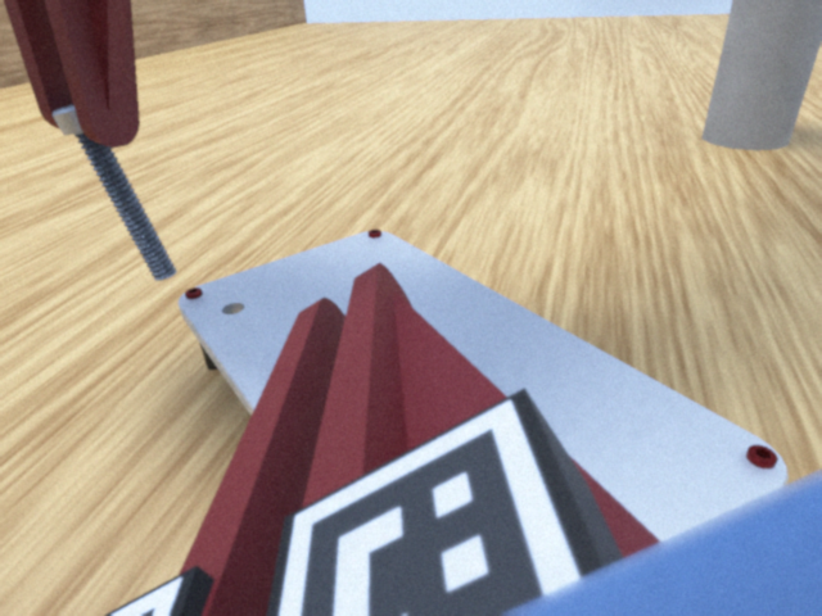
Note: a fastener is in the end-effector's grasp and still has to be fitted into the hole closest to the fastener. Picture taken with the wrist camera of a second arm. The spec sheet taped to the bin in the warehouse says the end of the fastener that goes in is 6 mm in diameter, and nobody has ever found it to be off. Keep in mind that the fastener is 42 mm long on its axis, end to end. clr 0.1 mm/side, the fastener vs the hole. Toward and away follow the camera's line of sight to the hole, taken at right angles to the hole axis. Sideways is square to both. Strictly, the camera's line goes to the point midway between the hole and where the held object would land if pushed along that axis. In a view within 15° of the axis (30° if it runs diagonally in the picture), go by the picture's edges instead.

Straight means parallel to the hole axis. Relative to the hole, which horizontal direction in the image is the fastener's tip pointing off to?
Right

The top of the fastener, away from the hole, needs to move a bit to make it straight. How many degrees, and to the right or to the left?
10° to the right

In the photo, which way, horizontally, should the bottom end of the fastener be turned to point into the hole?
Left

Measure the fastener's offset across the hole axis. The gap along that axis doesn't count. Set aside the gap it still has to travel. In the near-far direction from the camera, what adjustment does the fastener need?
Move it farther from the camera.

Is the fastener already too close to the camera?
Yes

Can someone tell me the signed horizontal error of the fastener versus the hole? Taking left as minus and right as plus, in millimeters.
-13.9 mm

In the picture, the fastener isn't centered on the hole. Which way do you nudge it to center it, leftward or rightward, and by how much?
Rightward, 13.9 mm

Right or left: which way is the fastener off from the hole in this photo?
It's off to the left.
